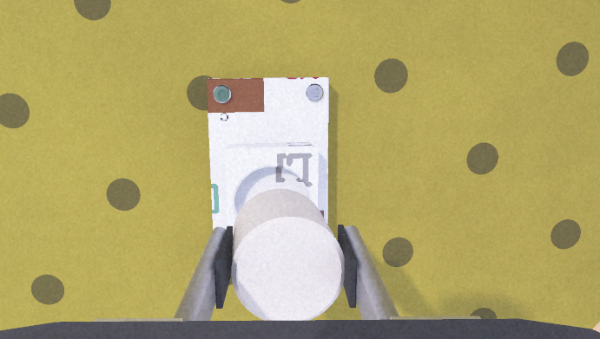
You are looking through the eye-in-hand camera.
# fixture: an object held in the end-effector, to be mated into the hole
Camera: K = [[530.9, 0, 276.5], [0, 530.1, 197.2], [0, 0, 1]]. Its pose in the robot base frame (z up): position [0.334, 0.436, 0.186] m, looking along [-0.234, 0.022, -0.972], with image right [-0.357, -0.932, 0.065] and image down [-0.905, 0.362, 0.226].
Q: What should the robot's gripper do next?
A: It's lined up and straight, so push it straight in.

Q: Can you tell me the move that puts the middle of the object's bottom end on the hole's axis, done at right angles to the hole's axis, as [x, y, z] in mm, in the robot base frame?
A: [0.0, 0.0, 0.0]

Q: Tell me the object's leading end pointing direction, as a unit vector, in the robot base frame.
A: [0.00, 0.00, -1.00]
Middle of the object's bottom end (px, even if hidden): (279, 232)
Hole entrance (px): (272, 204)
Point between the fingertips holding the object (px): (285, 244)
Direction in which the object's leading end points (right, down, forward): [-0.07, -0.23, 0.97]
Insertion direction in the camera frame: [-0.06, -0.23, 0.97]

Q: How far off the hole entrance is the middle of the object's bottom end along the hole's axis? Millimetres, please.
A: Unclear when looking along the axis: about 26 to 46 mm. A side view would settle it.
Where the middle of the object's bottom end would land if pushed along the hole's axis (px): (272, 204)
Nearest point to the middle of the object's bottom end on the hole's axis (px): (278, 232)
